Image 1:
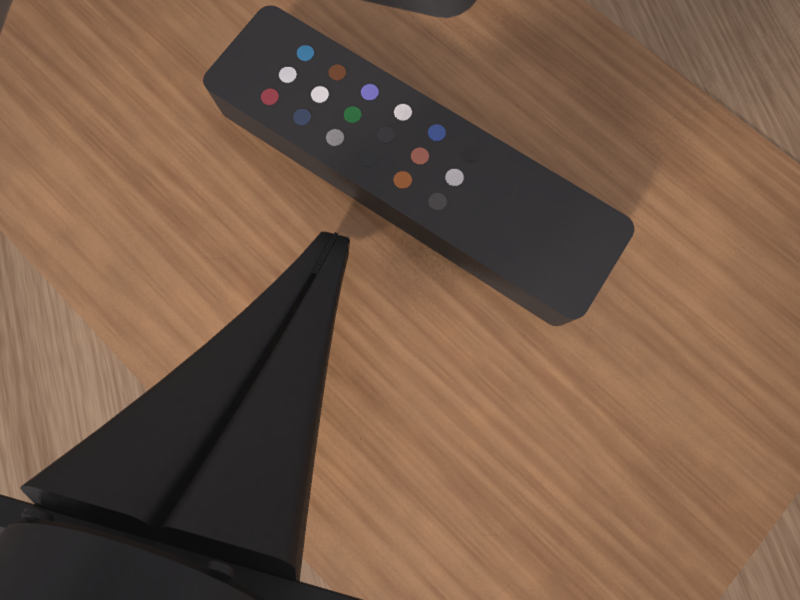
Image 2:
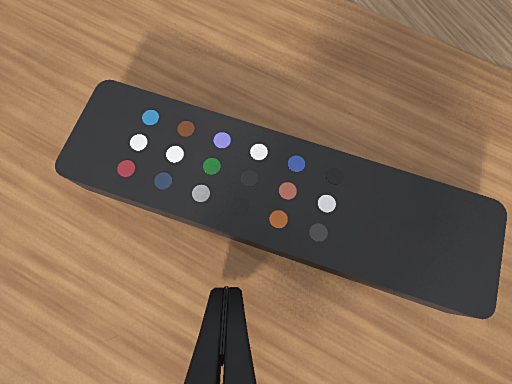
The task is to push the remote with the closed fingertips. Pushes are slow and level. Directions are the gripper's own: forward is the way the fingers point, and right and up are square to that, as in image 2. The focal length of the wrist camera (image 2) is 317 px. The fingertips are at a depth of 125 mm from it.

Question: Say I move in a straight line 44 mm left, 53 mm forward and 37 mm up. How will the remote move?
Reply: It slides, and turns clockwise by about 15° (seen from above).

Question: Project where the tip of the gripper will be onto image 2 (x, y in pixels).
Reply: (130, 143)

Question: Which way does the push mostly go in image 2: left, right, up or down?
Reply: up

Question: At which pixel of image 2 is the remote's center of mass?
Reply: (276, 193)

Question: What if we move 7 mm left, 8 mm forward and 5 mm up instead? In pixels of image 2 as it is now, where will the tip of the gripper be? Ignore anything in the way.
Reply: (210, 269)
